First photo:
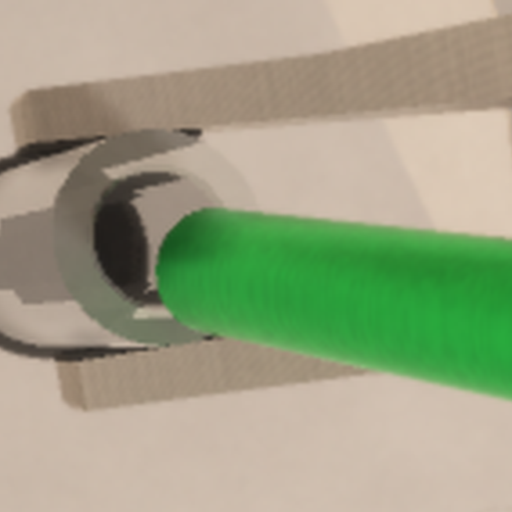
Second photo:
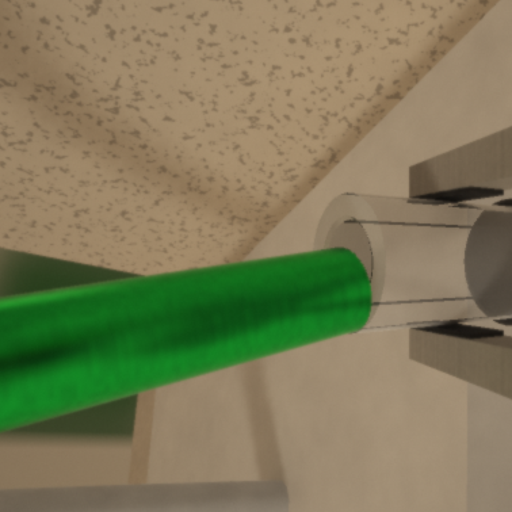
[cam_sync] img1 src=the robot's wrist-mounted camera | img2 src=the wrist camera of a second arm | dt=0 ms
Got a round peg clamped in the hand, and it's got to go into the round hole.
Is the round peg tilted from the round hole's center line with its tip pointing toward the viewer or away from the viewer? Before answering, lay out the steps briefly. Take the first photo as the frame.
Tip at x=214, y=270
30 mm back along its center line: x=400, y=301
If it were straight, that would be at x=365, y=255
The difference has a component of 30.8 px away from the viewer
At about 10.94 px/mm, that's 30.8 / 10.94 = 2.8 mm
Its tail end leans asin(2.8 / 30) = 5° that way, so its tip points toward the viewer
Answer: Toward

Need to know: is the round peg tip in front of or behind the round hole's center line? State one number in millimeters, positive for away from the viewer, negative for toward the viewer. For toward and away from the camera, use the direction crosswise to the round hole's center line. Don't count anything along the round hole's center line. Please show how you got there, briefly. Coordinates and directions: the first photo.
The first photo: tip at x=214, y=270, round hole at x=163, y=238
The second photo: tip at x=344, y=289, round hole at x=345, y=263
Let g be the gap along the axis, d the offset away from the first photo's camera, and s the offset downward in the first photo
s ≈ 3.7 mm
In the first photo it looks 4.1 mm out along the axis: 0.36 g + 0.93 d - 0.03 s = 4.1
In the second photo it looks 0.2 mm out along the axis: 0.86 g - 0.51 d + 0.01 s = 0.2
Solving: g = 2.3 mm, d = 3.6 mm
Answer: 3.6

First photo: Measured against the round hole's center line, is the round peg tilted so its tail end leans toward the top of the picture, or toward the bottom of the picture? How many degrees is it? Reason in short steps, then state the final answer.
Tip at x=214, y=270
30 mm back along its center line: x=400, y=301
If it were straight, that would be at x=365, y=255
The difference has a component of 50.2 px toward the bottom of the picture
At about 12.38 px/mm, that's 50.2 / 12.38 = 4.1 mm
Its tail end leans asin(4.1 / 30) = 8° that way, so its tip points toward the top of the picture
Answer: Down, 8°
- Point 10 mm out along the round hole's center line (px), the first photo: x=204, y=231
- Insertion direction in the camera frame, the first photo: [-0.61, -0.02, 0.79]
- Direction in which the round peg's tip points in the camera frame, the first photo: [-0.69, -0.14, 0.71]
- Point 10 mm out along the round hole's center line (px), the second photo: x=281, y=263
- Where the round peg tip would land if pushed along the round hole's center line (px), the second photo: x=358, y=289
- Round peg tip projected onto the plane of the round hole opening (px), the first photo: x=204, y=271

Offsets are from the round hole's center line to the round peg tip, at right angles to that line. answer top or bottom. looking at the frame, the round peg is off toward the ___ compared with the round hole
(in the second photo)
bottom

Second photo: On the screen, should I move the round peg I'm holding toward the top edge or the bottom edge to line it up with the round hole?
top
